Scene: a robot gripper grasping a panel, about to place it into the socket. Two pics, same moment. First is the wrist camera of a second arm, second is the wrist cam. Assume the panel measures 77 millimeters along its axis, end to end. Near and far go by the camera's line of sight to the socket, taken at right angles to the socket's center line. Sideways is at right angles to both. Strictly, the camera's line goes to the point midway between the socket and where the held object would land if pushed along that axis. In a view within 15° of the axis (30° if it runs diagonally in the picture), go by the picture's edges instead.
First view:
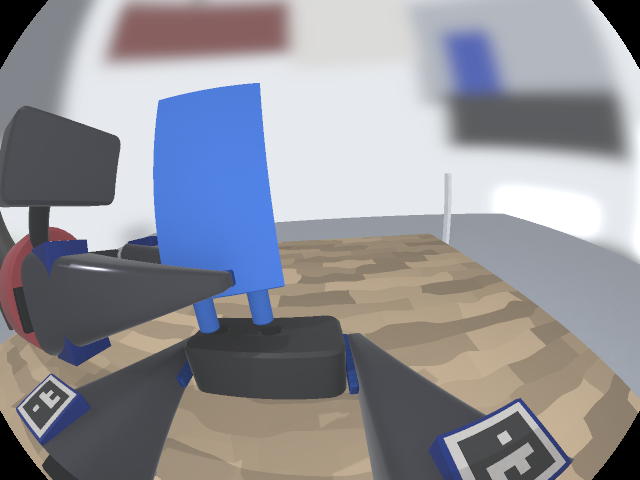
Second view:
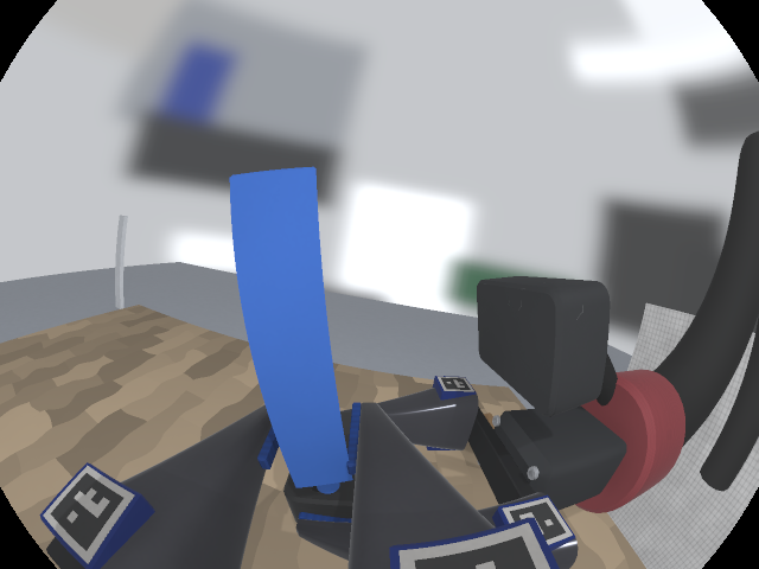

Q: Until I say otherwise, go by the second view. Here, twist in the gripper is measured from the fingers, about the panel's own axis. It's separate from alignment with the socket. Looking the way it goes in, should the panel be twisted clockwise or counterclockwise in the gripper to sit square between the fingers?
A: It should be twisted clockwise in the gripper.
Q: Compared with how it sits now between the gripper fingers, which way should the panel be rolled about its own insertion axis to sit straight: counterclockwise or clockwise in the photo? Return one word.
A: clockwise
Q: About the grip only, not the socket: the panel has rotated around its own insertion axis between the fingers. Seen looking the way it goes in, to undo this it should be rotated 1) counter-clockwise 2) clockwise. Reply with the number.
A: 2
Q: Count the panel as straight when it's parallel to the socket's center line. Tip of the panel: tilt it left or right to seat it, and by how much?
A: Left by 2.8°
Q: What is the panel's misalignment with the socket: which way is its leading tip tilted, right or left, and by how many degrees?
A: Right, 2.8 degrees
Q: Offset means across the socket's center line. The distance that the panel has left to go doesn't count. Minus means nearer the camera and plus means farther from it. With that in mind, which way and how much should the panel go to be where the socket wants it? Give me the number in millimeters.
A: +2.1 mm
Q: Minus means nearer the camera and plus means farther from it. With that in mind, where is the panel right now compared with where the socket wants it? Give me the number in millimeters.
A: -2.1 mm
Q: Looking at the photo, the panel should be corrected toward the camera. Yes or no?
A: No
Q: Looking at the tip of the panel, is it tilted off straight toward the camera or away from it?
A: Away
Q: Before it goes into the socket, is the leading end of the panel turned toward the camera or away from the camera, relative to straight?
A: away
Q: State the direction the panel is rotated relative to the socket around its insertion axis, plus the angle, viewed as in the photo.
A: counterclockwise, 14.0°
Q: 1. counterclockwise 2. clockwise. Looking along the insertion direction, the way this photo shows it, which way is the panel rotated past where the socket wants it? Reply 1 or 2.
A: 1
